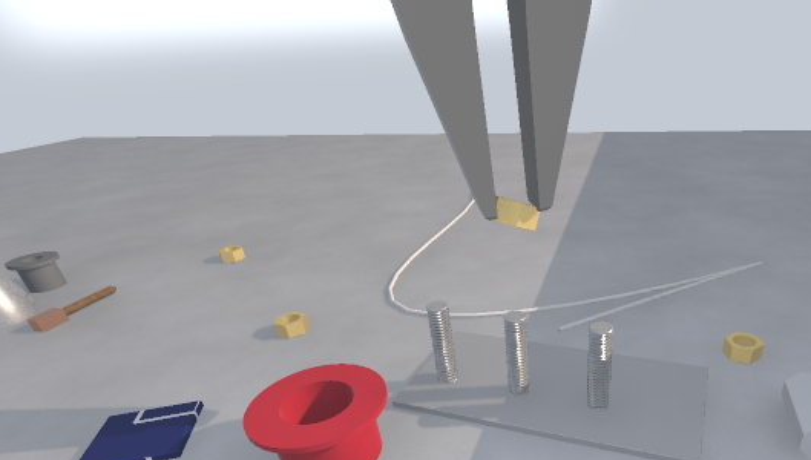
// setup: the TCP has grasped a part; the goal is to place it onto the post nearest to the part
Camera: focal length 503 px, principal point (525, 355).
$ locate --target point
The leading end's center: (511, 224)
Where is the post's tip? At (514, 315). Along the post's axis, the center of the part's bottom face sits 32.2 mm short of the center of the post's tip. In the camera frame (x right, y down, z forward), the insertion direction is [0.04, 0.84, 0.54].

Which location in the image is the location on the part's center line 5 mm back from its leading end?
(515, 207)
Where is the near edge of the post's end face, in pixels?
(515, 321)
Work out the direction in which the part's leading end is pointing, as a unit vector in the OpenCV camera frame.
[-0.26, 0.92, 0.29]
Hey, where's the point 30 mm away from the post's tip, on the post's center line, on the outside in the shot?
(509, 228)
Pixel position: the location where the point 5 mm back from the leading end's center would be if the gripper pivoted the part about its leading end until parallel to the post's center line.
(510, 208)
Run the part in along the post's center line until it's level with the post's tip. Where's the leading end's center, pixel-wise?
(517, 320)
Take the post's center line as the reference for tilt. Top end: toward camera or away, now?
away
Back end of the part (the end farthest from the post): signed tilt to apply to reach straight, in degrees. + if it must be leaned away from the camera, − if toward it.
-15°
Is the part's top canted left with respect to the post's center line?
no
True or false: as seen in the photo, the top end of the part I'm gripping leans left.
False
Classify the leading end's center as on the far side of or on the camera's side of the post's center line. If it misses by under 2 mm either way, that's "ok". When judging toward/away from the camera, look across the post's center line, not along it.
camera's side
